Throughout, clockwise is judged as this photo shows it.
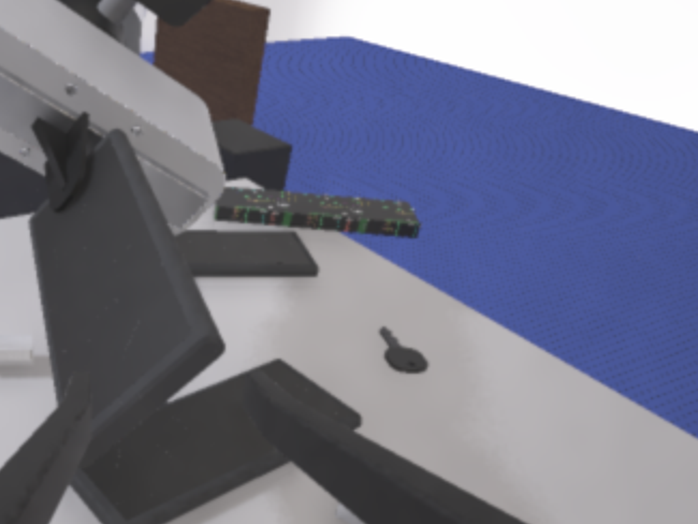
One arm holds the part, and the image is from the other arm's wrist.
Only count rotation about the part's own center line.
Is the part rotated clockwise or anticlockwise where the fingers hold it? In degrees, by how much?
8.9° clockwise
